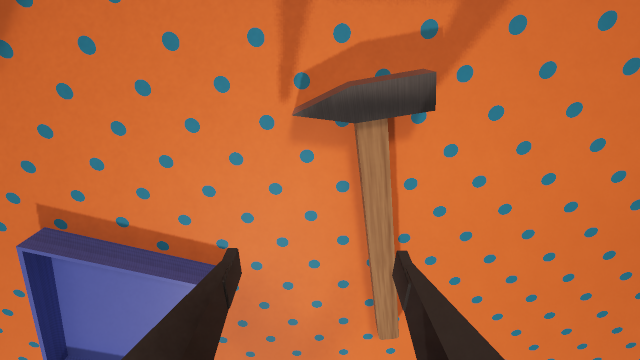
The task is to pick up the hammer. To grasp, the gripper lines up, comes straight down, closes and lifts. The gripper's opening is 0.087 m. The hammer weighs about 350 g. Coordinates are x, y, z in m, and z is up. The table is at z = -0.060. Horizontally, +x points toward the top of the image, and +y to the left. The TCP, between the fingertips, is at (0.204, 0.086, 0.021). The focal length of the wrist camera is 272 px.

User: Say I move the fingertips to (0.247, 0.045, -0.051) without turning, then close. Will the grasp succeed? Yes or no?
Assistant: Yes

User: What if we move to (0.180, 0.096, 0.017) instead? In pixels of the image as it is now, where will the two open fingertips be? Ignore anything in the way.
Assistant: (229, 286) and (370, 288)

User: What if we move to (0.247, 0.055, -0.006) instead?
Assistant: (295, 171) and (444, 173)

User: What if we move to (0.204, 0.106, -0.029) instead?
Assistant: (230, 212) and (350, 214)
